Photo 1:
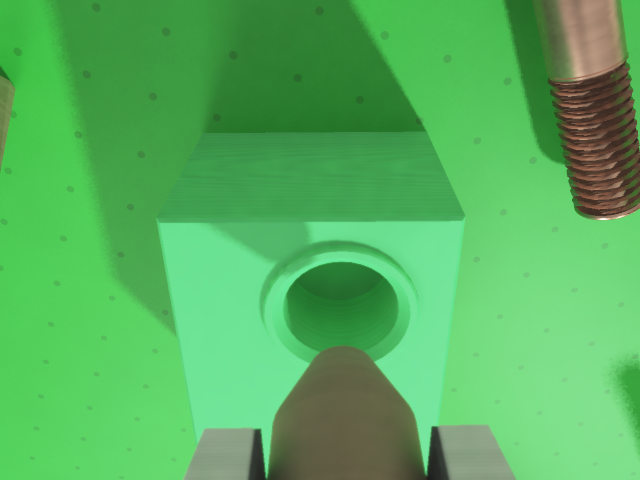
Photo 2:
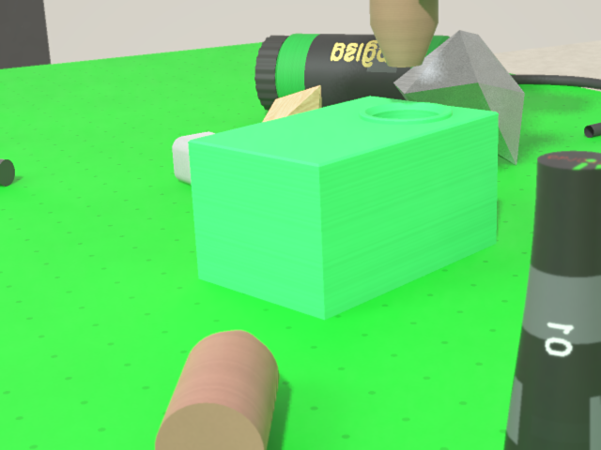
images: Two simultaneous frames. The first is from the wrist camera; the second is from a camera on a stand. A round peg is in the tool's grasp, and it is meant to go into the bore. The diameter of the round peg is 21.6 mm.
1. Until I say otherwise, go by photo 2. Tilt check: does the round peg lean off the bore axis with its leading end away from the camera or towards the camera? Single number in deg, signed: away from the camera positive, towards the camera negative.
0
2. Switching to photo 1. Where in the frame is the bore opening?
[341, 316]
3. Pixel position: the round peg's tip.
[342, 370]
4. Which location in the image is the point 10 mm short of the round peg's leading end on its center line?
[343, 416]
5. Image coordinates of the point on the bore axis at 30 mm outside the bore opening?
[345, 443]
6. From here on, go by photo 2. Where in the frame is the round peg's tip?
[404, 64]
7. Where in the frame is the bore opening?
[405, 110]
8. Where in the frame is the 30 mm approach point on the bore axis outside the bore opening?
[404, 16]
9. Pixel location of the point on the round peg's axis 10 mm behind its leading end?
[404, 33]
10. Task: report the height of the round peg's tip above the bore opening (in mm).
15
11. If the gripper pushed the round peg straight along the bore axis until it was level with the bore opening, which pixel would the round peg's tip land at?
[405, 110]
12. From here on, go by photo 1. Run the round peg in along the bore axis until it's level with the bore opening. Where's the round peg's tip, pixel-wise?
[340, 316]
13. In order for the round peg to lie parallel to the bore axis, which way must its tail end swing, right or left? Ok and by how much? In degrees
0 degrees
